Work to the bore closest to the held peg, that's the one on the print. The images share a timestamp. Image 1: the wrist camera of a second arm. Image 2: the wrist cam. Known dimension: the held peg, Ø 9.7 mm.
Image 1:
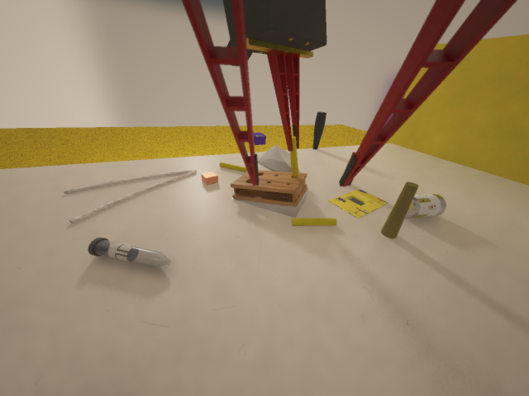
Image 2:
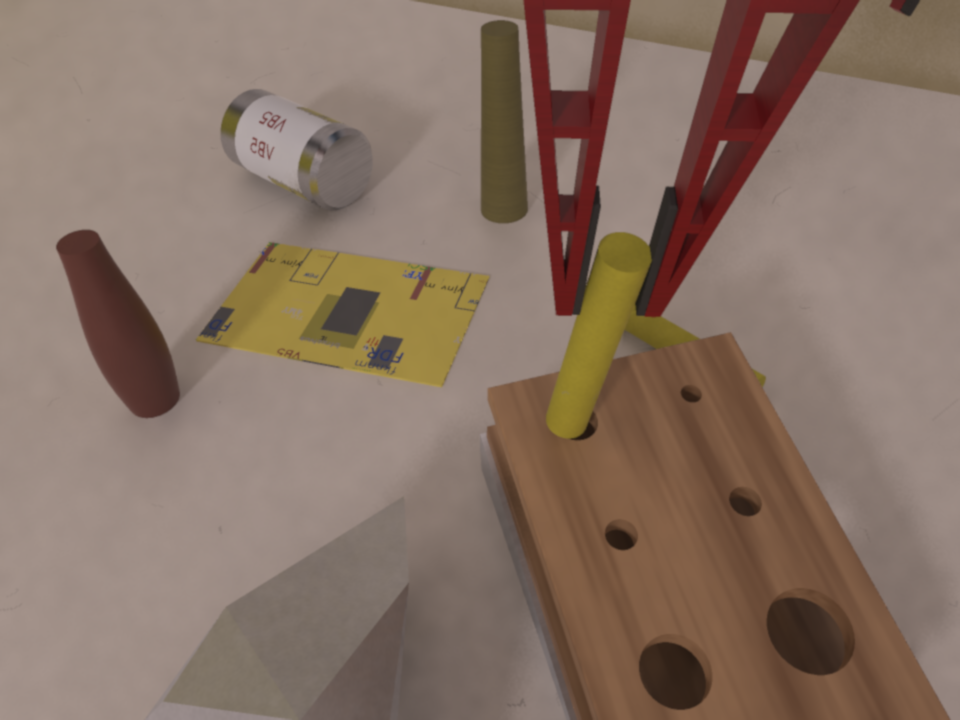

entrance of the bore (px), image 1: [294, 176]
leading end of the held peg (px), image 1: [295, 175]
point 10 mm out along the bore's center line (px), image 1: [294, 170]
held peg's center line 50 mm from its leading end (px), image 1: [292, 142]
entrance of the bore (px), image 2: [576, 421]
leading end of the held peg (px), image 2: [566, 420]
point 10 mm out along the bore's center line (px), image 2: [580, 398]
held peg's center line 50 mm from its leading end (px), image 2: [615, 280]
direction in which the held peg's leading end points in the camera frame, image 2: [-0.10, 0.58, 0.81]
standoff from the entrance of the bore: 0.6 mm
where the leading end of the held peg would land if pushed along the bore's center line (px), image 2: [566, 421]
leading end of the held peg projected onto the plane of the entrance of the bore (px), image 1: [295, 176]

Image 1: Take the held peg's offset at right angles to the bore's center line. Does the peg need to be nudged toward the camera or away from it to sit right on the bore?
Toward it

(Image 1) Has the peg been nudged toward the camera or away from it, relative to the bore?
Away from it

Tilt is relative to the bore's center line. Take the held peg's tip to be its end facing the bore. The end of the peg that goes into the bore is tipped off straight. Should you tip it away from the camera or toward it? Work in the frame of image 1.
toward

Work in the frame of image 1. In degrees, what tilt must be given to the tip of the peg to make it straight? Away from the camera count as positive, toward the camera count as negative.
-5°

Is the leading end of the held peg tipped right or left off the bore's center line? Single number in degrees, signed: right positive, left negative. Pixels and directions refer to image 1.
+3

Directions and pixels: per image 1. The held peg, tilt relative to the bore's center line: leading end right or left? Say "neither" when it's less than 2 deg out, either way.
right

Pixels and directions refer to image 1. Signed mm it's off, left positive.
-1.3 mm

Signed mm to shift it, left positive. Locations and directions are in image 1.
1.3 mm

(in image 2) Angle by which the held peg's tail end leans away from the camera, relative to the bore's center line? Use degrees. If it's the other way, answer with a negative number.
+1
